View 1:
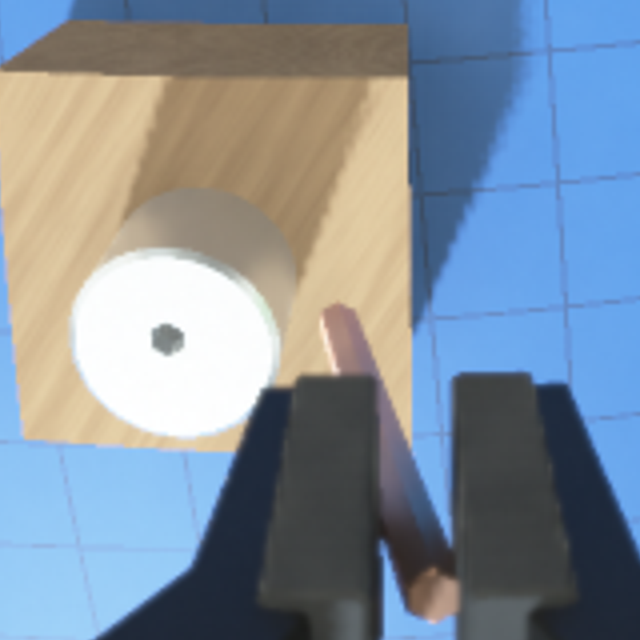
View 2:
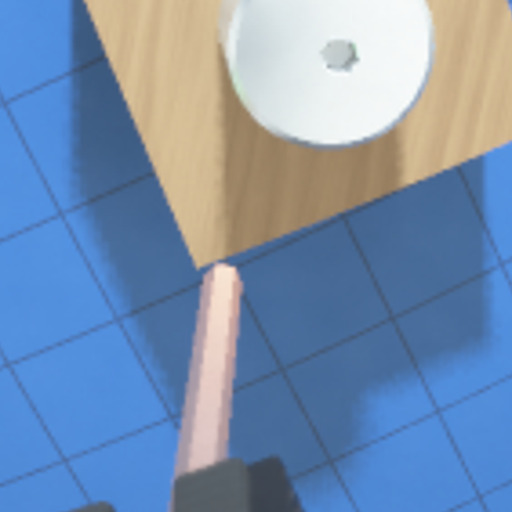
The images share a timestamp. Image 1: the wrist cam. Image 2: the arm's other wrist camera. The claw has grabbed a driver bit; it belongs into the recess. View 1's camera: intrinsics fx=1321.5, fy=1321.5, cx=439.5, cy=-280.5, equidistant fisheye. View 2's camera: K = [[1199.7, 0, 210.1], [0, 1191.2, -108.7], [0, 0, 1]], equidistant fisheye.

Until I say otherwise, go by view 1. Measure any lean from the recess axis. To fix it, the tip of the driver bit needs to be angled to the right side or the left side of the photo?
It needs to be angled to the right side.

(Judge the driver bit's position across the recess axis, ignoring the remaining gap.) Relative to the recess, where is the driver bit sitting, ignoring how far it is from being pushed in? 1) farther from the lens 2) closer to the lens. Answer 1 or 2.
2

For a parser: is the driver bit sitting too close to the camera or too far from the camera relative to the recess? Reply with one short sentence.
It is too close to the camera.

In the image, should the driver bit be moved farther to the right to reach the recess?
No

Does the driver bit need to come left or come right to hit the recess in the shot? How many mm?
Left, 22.0 mm

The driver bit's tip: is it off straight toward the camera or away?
Away, by 8°.

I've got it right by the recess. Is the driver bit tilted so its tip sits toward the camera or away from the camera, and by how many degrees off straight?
Tip away from the camera, 8°
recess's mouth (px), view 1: (167, 340)
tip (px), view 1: (338, 319)
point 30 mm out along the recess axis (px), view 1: (129, 426)
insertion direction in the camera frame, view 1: [-0.02, 0.05, 1.00]
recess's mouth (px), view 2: (340, 56)
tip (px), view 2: (222, 278)
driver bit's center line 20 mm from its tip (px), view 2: (213, 353)
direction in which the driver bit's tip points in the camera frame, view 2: [0.06, -0.16, 0.98]
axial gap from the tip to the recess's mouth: 30.0 mm
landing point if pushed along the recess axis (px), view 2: (213, 216)
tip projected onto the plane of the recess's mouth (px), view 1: (347, 242)
